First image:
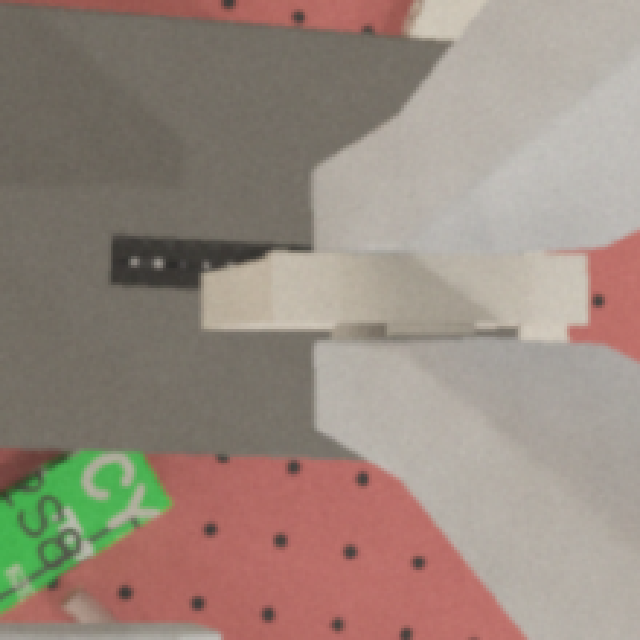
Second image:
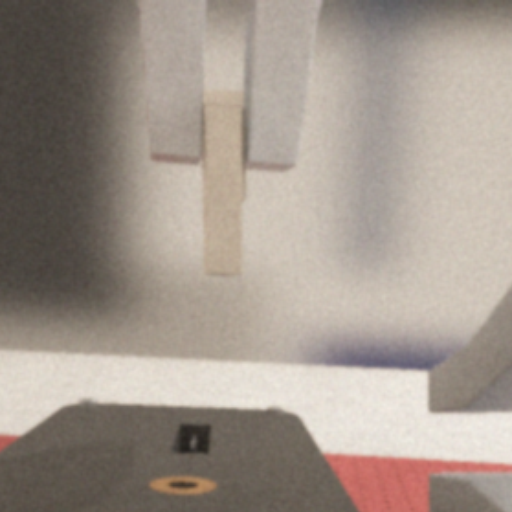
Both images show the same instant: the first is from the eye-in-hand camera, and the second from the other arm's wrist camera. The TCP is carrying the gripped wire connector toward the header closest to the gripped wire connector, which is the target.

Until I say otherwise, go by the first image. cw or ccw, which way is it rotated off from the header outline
ccw
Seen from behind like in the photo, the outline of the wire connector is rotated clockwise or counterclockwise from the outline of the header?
counterclockwise
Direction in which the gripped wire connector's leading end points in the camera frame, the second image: [-0.01, 0.98, 0.21]
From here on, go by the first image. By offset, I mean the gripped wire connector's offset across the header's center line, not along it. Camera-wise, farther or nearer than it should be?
Farther
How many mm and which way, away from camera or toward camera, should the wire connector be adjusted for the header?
2.8 mm toward the camera.
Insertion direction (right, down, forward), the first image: [-0.18, 0.00, 0.98]
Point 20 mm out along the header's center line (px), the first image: (274, 262)
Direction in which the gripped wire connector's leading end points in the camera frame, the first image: [-0.16, 0.05, 0.99]
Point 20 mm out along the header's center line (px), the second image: (196, 325)
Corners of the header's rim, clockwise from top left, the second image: (180, 423), (211, 425), (208, 453), (170, 452)
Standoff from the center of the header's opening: 28.9 mm
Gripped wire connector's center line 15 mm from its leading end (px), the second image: (220, 187)
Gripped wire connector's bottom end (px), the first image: (328, 302)
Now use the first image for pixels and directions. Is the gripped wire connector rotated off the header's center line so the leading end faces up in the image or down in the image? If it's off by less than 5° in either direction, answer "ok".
ok
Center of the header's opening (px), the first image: (222, 265)
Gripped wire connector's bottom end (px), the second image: (221, 275)
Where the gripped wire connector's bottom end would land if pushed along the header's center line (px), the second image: (216, 435)
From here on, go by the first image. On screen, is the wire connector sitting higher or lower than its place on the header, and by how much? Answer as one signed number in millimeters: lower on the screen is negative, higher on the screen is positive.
-4.4 mm
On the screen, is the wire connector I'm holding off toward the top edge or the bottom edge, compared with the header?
bottom
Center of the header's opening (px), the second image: (193, 437)
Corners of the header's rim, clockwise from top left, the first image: (111, 233), (332, 247), (330, 297), (109, 285)
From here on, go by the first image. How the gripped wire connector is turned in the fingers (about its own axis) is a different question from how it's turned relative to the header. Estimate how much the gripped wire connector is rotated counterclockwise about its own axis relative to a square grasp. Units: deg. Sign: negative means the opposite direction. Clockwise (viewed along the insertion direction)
-1
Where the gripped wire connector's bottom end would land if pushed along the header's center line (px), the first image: (245, 301)
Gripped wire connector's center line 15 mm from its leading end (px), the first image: (380, 295)
